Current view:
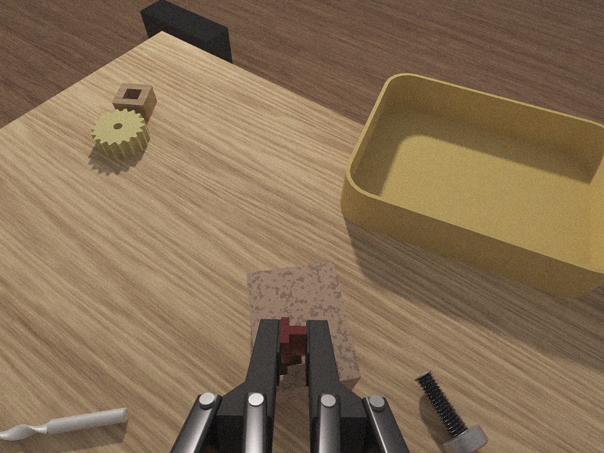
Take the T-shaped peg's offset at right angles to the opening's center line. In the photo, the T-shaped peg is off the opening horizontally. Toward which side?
The right side
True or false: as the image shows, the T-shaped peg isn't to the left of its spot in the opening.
True
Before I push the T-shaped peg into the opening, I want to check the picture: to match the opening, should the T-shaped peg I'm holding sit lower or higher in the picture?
lower
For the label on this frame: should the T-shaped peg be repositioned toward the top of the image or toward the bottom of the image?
Bottom
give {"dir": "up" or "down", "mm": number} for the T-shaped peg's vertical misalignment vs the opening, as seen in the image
{"dir": "up", "mm": 2.8}
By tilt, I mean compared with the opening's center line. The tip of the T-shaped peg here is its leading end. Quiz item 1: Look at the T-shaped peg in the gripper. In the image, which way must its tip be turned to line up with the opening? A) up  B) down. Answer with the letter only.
A
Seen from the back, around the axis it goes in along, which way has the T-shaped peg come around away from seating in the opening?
Clockwise
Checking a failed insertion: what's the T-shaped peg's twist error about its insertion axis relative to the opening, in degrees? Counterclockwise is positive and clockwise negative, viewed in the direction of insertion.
-10°
